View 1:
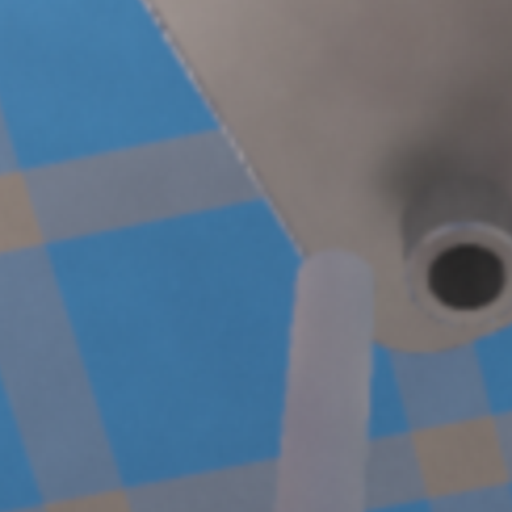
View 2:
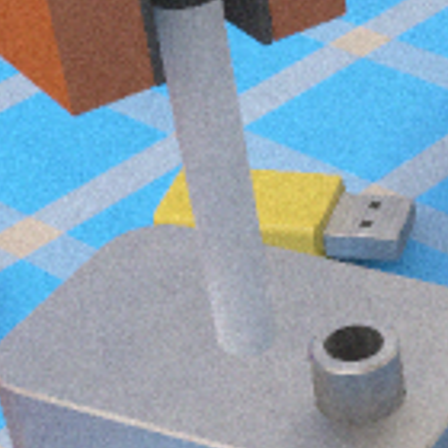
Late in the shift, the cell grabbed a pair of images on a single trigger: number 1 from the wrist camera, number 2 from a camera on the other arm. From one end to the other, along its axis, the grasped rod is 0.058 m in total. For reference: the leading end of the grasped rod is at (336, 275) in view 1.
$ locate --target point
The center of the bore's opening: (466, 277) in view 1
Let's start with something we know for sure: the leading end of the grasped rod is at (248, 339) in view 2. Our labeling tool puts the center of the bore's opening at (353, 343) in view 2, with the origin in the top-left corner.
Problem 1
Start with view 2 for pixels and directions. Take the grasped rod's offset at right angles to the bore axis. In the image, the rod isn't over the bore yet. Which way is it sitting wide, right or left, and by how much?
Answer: Left, 10.7 mm
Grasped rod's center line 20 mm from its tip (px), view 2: (221, 192)
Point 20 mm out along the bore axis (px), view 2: (333, 184)
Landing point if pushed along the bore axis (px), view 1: (335, 245)
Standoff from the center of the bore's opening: 4.1 mm
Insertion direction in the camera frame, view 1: [0.01, -0.34, 0.94]
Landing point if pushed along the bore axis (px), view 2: (254, 370)
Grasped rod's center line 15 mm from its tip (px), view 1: (326, 416)
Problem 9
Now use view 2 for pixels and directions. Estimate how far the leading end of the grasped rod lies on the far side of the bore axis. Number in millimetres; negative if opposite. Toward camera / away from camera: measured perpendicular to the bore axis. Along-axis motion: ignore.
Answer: -2.2
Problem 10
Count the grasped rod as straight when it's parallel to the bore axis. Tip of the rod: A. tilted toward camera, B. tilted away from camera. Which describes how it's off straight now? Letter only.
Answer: B
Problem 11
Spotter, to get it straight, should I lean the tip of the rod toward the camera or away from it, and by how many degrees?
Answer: Toward the camera, 8°
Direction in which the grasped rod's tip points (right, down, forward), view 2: [0.00, 0.70, 0.72]
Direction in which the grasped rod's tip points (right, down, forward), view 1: [0.07, -0.45, 0.89]
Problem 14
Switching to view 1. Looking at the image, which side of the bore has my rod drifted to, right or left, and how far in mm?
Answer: Left, 10.2 mm
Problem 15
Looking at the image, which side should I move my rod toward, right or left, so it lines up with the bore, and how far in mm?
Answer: Right, 10.2 mm
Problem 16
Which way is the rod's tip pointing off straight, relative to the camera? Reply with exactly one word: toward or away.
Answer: toward
